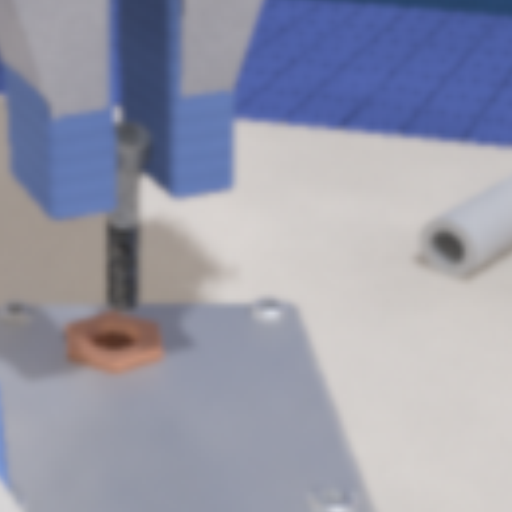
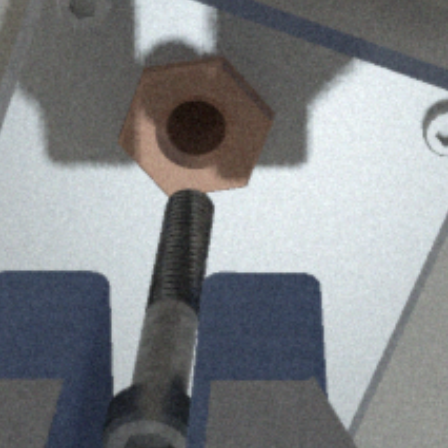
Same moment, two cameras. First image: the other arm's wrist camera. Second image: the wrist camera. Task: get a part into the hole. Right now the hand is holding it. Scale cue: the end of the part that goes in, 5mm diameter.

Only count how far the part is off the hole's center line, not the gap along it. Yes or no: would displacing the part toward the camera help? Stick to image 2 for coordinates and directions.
Yes
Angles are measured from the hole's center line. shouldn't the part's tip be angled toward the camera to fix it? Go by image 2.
no
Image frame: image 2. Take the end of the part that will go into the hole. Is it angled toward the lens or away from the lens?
Toward the lens
